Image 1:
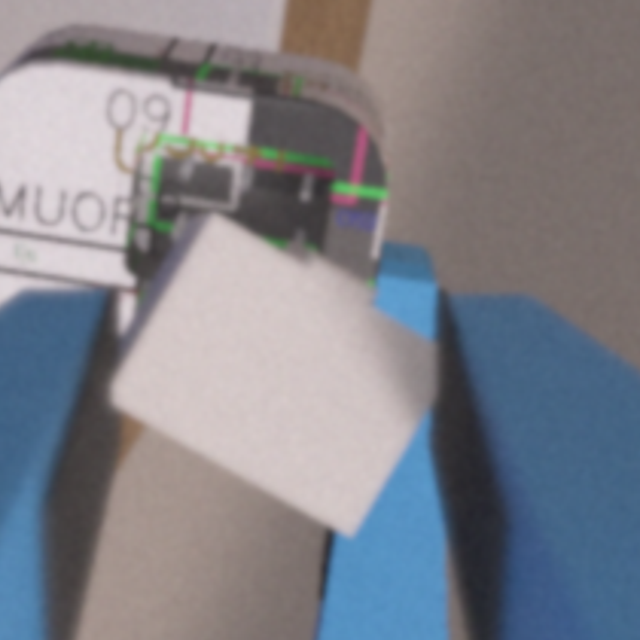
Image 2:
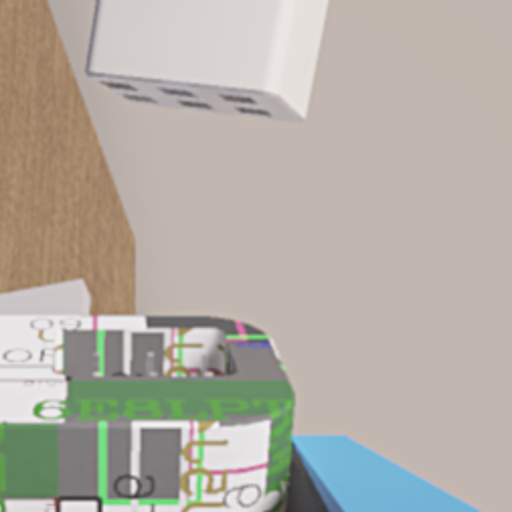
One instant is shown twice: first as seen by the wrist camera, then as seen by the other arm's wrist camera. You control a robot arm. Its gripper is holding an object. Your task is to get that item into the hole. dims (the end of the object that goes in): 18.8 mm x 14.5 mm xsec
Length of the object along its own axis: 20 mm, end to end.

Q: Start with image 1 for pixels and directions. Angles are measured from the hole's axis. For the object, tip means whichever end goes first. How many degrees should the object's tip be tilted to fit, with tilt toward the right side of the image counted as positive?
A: 7°

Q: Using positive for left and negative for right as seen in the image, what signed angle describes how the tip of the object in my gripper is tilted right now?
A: 7°

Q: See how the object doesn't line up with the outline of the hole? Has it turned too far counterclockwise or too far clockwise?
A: clockwise

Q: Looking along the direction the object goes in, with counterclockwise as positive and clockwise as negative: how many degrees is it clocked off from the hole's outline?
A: -23°

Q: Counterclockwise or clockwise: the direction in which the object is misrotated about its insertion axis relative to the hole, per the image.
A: clockwise

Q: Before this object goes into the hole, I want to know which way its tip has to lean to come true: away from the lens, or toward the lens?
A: Toward the lens

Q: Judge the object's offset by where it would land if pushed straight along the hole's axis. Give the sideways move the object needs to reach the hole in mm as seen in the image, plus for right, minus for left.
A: -4.8 mm

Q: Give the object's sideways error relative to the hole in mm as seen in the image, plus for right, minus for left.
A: +4.8 mm

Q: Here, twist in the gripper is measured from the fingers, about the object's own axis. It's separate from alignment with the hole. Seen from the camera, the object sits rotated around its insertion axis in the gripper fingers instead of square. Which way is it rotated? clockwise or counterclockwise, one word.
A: clockwise

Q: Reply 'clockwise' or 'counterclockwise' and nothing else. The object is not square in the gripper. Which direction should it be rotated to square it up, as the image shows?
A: counterclockwise

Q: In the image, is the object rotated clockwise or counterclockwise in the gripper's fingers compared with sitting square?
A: clockwise

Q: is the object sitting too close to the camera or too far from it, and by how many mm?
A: too far from the camera, 1.0 mm

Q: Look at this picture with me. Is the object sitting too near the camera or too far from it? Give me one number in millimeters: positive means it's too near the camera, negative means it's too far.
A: -1.0 mm

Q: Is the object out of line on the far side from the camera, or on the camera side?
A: On the far side from the camera, 1.0 mm.
